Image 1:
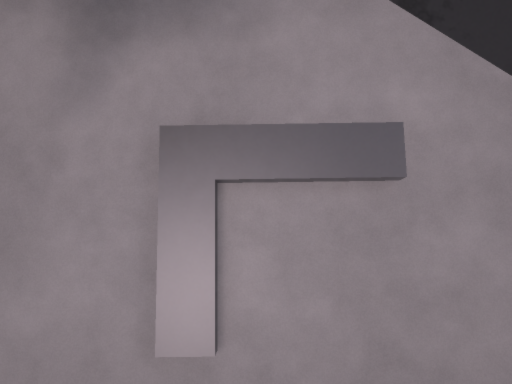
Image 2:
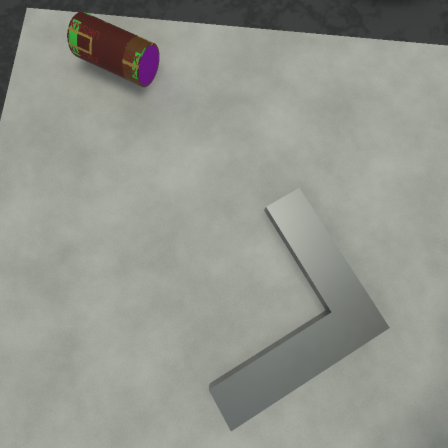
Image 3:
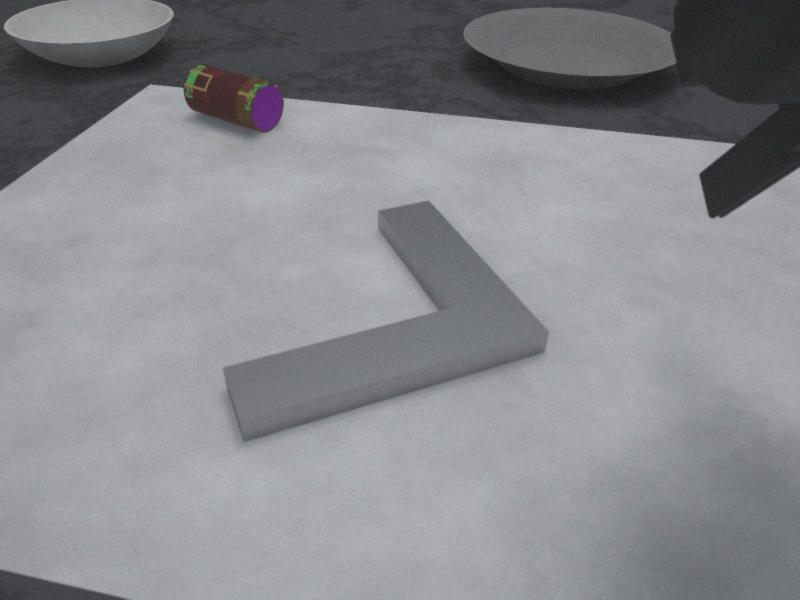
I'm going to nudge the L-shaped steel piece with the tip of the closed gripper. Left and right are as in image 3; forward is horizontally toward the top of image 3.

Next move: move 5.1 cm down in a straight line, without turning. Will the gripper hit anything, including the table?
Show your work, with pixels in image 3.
Path of the gripper's tip: (711, 194) to (676, 300)
Height above the table: 6.7 cm to 1.6 cm
Nothing is in the way.
Answer: No.
